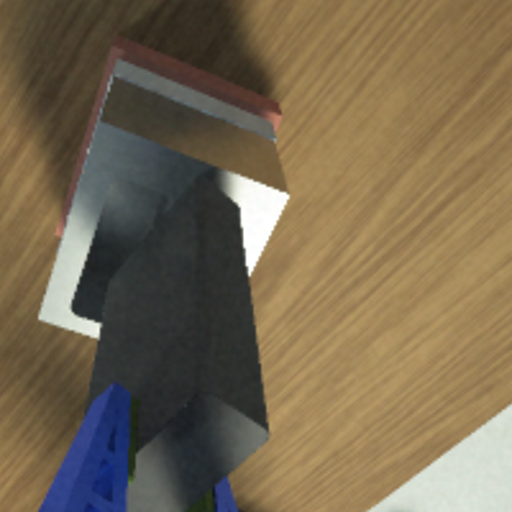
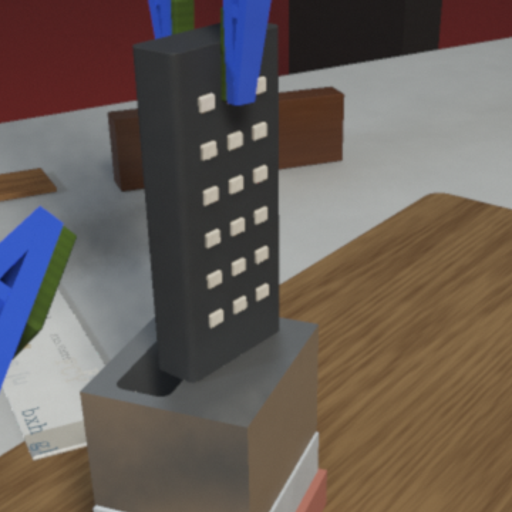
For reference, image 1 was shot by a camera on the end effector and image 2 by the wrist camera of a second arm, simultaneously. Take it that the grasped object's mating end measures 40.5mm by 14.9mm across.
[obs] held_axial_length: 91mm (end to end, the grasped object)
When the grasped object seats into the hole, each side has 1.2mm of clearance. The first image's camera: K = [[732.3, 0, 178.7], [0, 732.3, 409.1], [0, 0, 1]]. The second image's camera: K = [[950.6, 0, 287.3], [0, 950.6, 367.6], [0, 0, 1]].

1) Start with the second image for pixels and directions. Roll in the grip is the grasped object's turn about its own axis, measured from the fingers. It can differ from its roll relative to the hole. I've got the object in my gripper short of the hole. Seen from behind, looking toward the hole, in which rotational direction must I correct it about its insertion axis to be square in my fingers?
Clockwise
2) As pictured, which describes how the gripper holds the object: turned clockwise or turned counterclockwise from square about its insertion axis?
It's held turned counterclockwise from square.
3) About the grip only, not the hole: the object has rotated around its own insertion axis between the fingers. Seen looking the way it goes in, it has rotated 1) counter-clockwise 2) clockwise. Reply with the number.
1
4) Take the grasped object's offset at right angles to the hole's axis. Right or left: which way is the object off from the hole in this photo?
It's off to the right.
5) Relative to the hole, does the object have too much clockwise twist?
Yes.
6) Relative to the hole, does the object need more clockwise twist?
No.
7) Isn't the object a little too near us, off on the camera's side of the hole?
No
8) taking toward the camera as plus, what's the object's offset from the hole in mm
-2.2 mm
